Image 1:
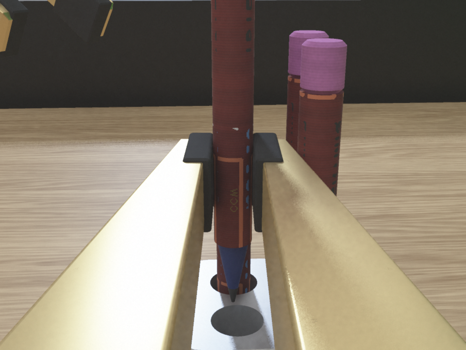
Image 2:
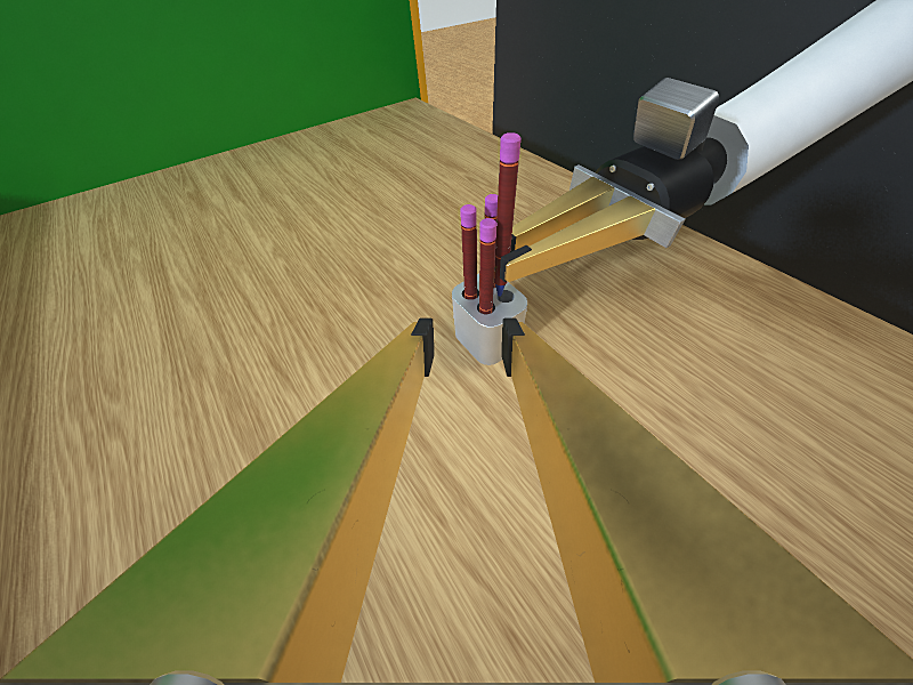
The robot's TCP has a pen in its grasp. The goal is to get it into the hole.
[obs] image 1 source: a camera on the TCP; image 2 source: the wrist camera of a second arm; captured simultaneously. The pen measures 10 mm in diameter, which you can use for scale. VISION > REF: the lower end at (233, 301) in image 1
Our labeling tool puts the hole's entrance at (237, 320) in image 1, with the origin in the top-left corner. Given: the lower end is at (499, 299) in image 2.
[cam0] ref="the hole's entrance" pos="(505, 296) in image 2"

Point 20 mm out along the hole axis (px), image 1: (237, 252)
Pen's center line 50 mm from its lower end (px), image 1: (233, 124)
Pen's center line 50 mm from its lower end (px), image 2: (503, 244)
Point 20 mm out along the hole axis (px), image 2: (507, 276)
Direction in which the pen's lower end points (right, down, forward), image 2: [0.03, 0.60, 0.80]
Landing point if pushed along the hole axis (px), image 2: (499, 300)
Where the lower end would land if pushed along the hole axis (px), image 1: (233, 305)
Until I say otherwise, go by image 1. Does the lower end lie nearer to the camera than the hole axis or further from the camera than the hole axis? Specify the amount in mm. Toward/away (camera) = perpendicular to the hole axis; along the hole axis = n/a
Further, 6.8 mm
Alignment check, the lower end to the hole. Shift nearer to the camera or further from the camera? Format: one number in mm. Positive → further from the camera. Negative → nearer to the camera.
-6.8
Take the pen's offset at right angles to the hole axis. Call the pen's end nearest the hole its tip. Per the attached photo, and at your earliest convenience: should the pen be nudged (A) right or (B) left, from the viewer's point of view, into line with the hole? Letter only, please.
A
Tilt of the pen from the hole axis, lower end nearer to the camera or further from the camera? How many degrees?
0°
